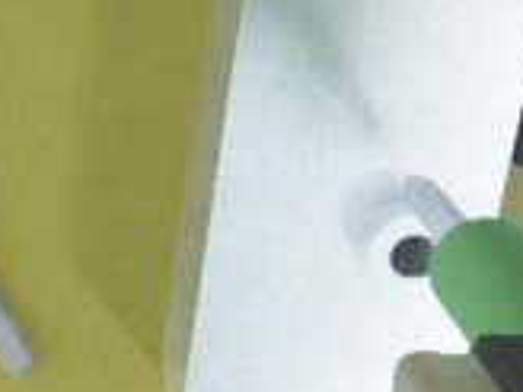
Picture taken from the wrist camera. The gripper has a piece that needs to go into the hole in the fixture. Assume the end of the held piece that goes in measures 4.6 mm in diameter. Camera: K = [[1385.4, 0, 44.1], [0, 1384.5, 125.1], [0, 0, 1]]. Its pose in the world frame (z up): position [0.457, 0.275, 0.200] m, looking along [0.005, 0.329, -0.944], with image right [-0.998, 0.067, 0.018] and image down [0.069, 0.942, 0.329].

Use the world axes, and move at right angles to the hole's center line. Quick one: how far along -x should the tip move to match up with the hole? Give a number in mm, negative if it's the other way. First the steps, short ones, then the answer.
Move right ≈ 1.9 mm, along [-1.00, 0.07, 0.00]
Move toward the bottom of the picture ≈ 11.8 mm, along [0.07, 1.00, 0.00]
x: 1.9 × -1.0 + 11.8 × 0.07 = -1.1 mm
Answer: 1.1
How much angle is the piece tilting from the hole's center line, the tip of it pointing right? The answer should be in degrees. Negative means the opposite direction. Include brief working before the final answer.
Tip at (407, 176)
30 mm back along its center line: (475, 259)
If it were straight, that would be at (479, 274)
The difference has a component of 5.3 px left
At about 8.94 px/mm, that's 5.3 / 8.94 = 0.6 mm
Its back end leans asin(0.6 / 30) = 1° that way, so its tip points right
Answer: 1
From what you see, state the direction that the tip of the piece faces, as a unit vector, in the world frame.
[-0.02, 0.06, -1.00]
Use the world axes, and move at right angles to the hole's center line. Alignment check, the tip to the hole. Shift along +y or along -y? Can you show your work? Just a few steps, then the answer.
Move right ≈ 1.9 mm, along [-1.00, 0.07, 0.00]
Move toward the bottom of the picture ≈ 11.8 mm, along [0.07, 1.00, 0.00]
y: 1.9 × 0.07 + 11.8 × 1.0 = 11.9 mm
Answer: +y
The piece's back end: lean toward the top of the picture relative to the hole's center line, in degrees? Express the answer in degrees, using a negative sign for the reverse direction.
3
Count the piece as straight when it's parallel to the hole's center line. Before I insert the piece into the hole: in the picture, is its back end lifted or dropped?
Lifted
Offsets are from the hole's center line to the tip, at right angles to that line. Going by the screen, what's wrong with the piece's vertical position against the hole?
It's high
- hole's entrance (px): (414, 257)
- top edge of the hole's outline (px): (416, 235)
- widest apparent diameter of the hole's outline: 48 px
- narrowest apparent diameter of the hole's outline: 42 px
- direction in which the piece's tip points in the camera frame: [0.00, -0.27, 0.96]
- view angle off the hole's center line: 29°
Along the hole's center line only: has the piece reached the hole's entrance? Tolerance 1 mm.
yes
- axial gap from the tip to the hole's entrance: 0.2 mm
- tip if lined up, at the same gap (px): (414, 257)
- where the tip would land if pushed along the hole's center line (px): (407, 176)
